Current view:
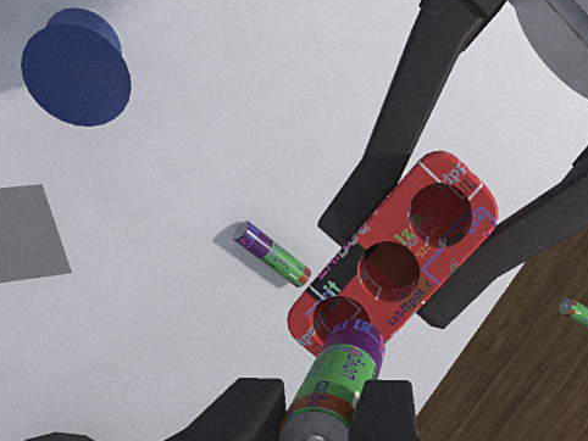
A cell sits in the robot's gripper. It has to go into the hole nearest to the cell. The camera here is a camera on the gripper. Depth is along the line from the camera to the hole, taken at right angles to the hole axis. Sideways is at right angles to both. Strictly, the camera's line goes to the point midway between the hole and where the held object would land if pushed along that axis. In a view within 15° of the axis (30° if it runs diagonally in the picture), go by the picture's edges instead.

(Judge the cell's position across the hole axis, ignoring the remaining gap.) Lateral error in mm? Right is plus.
6 mm
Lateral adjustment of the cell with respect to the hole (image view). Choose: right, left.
Left
